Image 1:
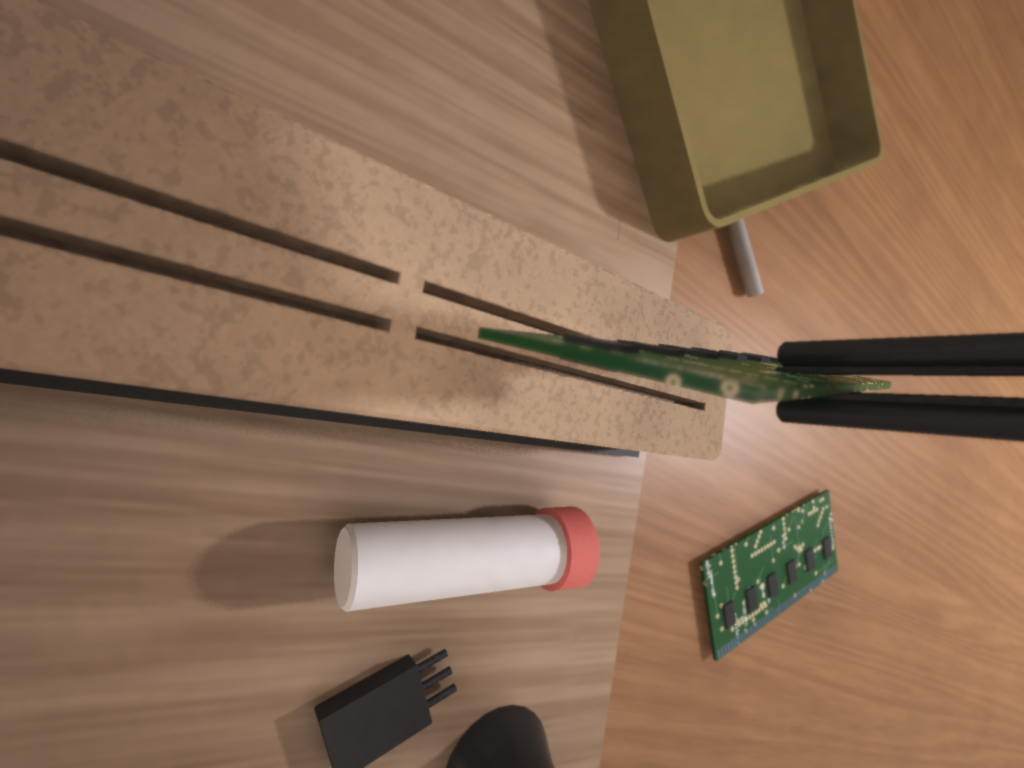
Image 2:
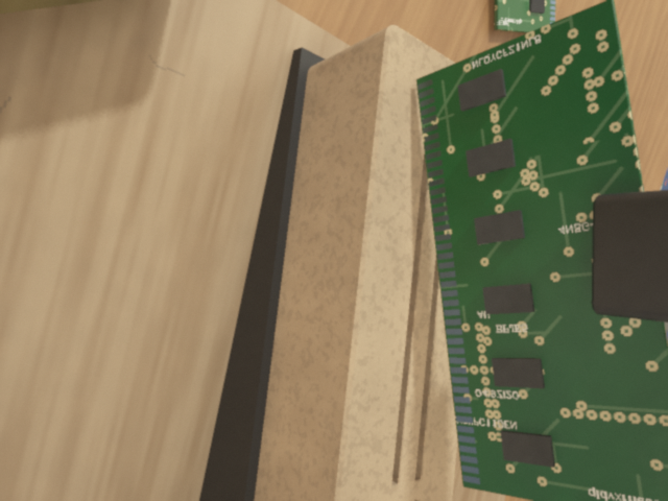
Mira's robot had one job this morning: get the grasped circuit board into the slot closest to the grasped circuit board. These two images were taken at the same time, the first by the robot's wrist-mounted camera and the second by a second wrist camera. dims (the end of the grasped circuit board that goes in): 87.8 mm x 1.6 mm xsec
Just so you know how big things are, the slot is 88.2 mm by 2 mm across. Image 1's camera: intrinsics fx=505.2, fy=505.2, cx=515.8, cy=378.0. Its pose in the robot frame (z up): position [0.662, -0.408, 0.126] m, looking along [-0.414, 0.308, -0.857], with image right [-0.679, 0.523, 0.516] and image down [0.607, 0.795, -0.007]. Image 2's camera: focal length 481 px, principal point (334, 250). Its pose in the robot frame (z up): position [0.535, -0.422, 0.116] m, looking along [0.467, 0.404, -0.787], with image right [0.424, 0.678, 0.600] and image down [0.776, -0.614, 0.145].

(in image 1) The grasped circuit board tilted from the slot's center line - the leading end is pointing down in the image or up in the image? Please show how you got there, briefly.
Leading end at (633, 346)
30 mm back along its center line: (788, 376)
If it were straight, that would be at (785, 340)
The difference has a component of 36.5 px down in the image
At about 6.06 px/mm, that's 36.5 / 6.06 = 6.0 mm
Its rear end leans asin(6.0 / 30) = 12° that way, so its leading end points up in the image
Final answer: up
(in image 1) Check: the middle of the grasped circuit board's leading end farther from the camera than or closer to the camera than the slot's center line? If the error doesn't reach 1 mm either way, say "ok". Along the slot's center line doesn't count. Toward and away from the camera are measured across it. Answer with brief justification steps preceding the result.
Image 1: leading end at (633, 346), slot at (602, 344)
Image 2: leading end at (439, 275), slot at (415, 283)
Let g be the gap along the axis, d the offset away from image 1's camera, and s the offset downward in image 1
s ≈ 0.6 mm
In image 1 it looks 6.4 mm out along the axis: 0.76 g + 0.65 d = 6.4
In image 2 it looks -2.1 mm across the axis (down is positive): -0.99 d - 0.17 s = -2.1
Solving: g = 6.7 mm, d = 2.0 mm
Final answer: farther
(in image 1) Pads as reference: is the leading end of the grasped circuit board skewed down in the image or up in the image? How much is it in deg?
up, 11°
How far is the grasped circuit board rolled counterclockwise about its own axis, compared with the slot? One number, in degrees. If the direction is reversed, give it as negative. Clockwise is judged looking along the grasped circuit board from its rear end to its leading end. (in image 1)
9
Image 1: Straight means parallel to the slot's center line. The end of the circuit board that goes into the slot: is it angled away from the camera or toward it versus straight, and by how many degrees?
Toward the camera, 6°
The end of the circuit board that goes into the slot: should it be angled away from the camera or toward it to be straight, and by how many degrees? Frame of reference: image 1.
Away from the camera, 6°
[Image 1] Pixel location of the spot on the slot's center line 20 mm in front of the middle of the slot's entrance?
(685, 341)
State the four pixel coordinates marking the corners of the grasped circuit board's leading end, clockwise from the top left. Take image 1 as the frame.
(488, 328), (714, 350), (713, 356), (487, 338)
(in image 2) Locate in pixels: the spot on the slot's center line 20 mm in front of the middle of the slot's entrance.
(493, 288)
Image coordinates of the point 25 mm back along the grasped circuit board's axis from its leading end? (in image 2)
(562, 261)
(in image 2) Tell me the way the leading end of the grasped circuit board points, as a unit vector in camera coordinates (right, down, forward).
[-0.76, 0.13, 0.64]
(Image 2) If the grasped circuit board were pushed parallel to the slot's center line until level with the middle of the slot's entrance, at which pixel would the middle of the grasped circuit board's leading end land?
(416, 274)
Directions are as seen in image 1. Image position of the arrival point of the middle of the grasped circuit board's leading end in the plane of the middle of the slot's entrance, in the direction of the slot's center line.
(608, 347)
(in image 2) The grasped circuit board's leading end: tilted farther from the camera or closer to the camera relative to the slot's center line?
closer
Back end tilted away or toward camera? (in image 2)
away
